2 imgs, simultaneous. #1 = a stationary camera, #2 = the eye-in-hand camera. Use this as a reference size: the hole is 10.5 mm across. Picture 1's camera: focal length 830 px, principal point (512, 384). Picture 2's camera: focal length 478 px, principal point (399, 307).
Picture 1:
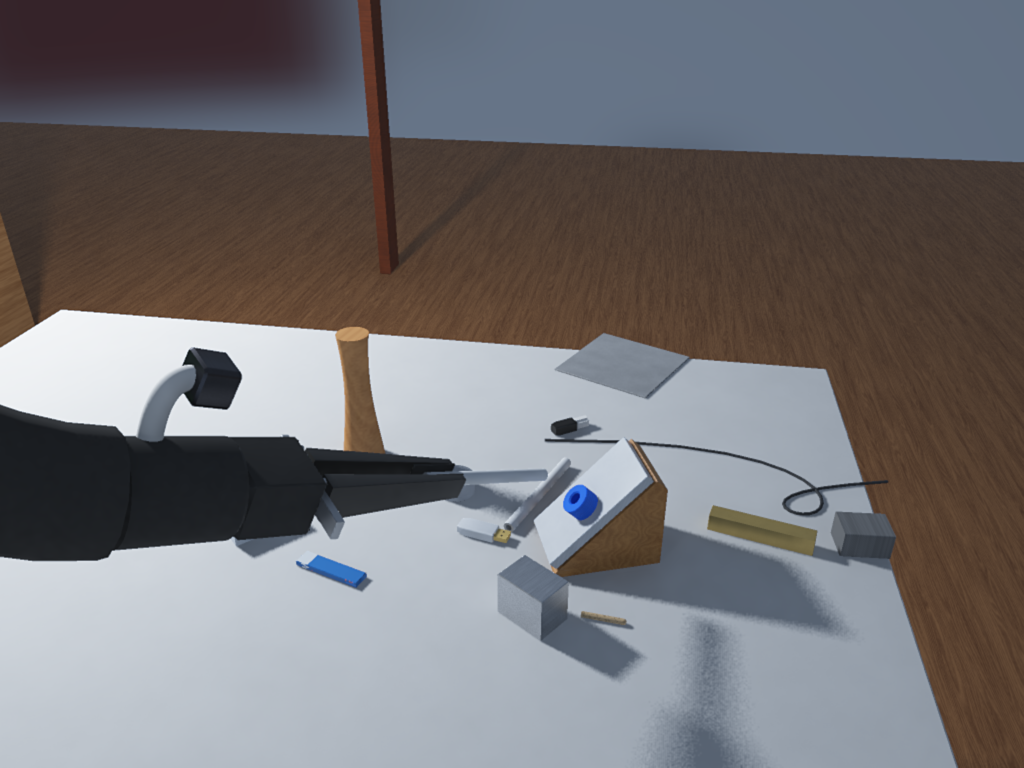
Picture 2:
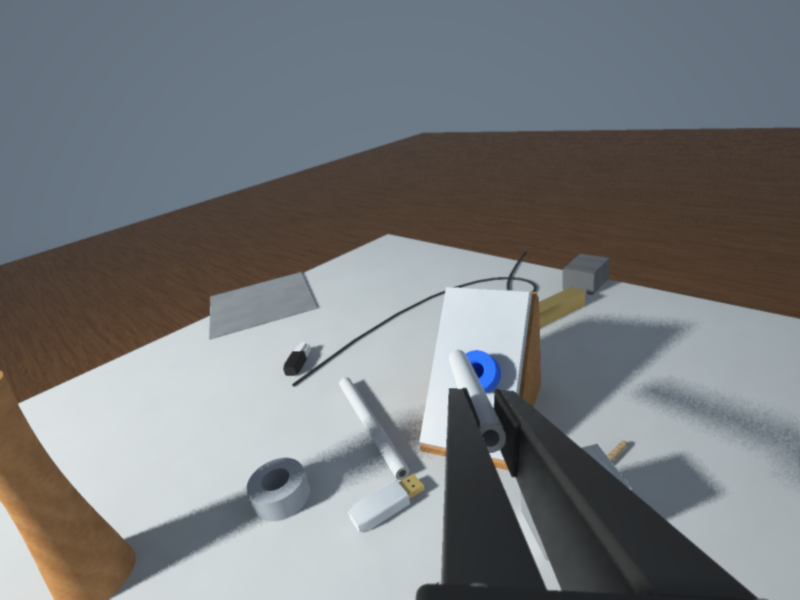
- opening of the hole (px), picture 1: (574, 497)
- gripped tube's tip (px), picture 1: (543, 474)
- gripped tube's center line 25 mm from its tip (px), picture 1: (520, 475)
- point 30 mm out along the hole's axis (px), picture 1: (550, 479)
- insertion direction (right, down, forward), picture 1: [0.69, 0.55, 0.47]
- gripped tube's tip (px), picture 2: (458, 358)
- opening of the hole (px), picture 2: (475, 370)
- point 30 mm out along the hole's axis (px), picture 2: (462, 361)
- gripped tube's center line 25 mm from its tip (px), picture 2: (462, 369)
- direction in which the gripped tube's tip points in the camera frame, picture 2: [0.03, -0.11, 0.99]
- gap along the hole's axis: 38.1 mm
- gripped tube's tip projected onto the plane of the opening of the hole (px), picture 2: (475, 370)
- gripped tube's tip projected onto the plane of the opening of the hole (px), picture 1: (574, 497)

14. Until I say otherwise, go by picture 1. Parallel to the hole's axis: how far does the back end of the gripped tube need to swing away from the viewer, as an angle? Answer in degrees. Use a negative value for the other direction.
19

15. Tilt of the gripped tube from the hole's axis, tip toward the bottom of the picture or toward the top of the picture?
up
